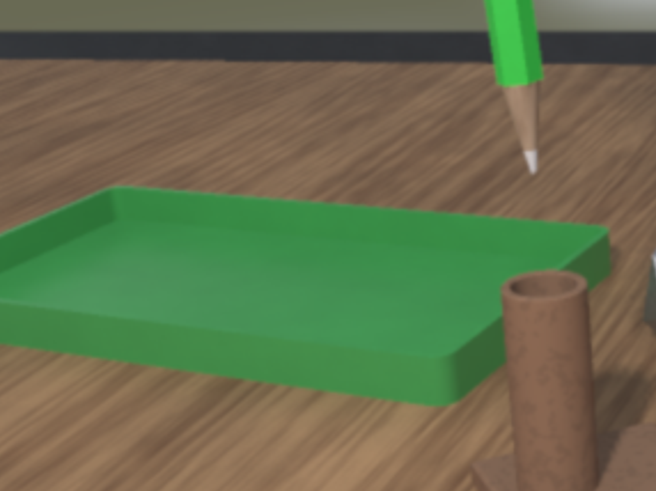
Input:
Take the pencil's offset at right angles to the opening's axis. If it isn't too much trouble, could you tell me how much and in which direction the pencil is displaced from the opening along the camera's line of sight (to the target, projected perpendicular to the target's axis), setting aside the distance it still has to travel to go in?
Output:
7 mm toward the camera

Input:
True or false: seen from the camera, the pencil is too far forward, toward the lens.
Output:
True

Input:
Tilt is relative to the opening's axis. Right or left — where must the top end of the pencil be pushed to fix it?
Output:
It must be pushed to the right.

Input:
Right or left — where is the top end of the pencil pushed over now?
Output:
It is pushed over to the left.
